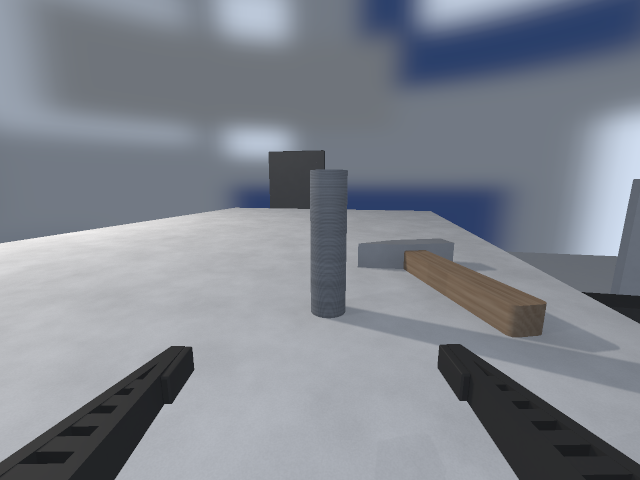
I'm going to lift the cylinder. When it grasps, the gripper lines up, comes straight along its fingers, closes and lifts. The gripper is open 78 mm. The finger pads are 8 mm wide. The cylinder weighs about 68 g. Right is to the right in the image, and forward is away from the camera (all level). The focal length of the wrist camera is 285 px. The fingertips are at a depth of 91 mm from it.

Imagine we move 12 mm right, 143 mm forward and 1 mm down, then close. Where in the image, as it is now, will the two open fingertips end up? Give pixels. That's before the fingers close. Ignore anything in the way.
(285, 254) and (381, 254)

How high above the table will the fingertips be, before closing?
48 mm

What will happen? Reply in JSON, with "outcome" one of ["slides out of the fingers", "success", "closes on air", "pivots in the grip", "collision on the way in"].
{"outcome": "success"}

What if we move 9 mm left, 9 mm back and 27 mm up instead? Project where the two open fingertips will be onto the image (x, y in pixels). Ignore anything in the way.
(135, 286) and (424, 284)
